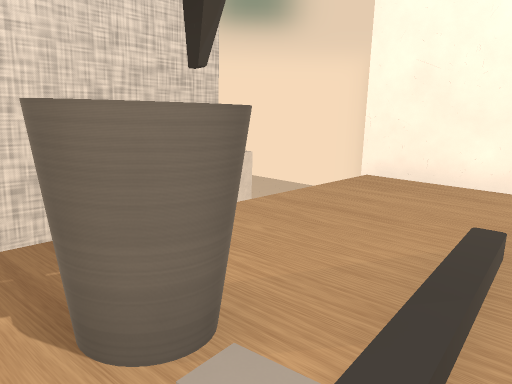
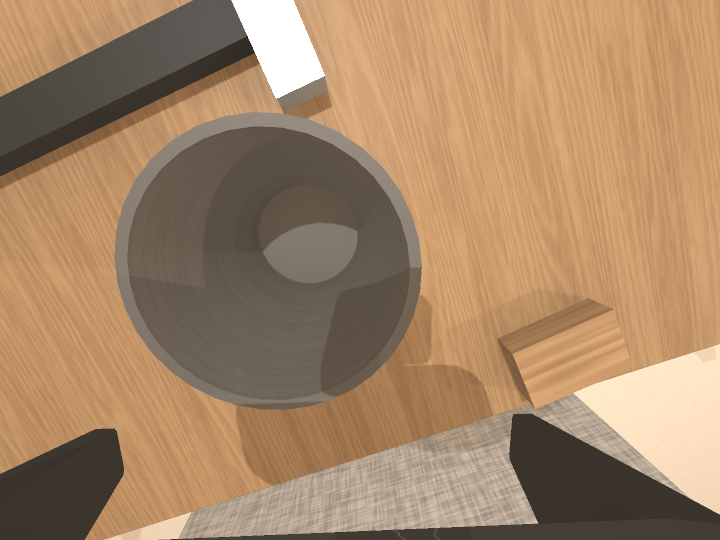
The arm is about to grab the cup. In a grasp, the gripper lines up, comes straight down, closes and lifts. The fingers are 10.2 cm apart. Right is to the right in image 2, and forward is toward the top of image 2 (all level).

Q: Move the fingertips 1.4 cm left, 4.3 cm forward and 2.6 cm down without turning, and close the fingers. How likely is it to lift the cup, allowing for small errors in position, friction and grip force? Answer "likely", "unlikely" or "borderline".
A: likely

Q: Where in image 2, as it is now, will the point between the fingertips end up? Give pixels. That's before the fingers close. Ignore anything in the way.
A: [276, 262]

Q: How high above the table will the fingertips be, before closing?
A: 9.1 cm

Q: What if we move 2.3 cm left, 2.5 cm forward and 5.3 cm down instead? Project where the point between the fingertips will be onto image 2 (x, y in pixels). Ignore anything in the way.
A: [269, 293]

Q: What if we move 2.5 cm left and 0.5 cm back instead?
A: [223, 461]

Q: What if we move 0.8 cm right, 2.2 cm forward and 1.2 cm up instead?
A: [345, 393]

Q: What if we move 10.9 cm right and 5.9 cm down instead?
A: [581, 343]

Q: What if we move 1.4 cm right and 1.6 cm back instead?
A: [369, 494]
